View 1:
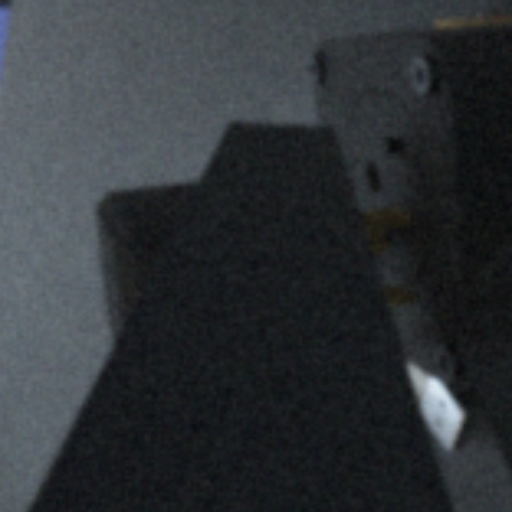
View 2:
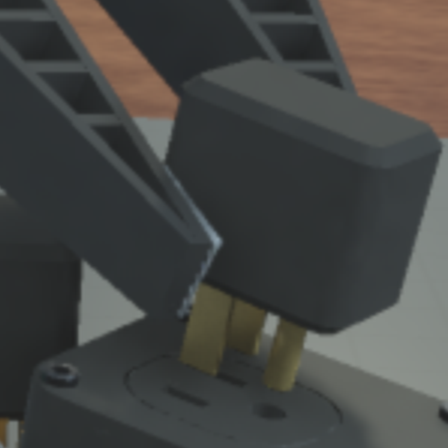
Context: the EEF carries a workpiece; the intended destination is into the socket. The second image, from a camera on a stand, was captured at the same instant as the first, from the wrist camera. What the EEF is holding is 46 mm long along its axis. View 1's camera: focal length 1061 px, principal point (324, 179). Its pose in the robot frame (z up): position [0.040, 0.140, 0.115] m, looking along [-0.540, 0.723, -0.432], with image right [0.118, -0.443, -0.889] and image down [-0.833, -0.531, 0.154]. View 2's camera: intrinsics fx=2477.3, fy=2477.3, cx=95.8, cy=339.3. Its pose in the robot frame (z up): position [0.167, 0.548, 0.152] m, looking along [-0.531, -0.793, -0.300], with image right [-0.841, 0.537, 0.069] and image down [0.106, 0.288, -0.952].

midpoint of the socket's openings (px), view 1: (386, 182)
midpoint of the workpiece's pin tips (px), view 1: (397, 247)
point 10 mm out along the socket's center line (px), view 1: (328, 190)
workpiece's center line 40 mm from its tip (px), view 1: (148, 283)
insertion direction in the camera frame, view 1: [0.94, -0.14, 0.31]
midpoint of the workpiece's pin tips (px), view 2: (245, 371)
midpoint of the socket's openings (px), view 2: (233, 398)
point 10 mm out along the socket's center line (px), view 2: (246, 338)
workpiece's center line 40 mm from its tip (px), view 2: (307, 136)
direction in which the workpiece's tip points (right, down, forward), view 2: [-0.21, 0.90, 0.39]
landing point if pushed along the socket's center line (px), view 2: (244, 374)
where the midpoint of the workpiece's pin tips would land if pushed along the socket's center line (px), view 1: (400, 246)
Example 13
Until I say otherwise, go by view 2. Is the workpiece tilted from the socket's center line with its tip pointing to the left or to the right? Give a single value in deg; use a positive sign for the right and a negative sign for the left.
-2
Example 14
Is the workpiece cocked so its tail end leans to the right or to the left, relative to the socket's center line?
right
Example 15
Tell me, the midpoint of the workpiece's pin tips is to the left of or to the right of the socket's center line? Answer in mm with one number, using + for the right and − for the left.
1
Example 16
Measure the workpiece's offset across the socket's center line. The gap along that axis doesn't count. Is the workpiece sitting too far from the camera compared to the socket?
Yes
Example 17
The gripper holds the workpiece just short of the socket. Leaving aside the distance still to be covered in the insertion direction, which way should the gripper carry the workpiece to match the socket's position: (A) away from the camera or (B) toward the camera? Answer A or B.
B
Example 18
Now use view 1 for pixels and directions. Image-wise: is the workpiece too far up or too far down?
Too far down
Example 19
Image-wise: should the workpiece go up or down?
Up
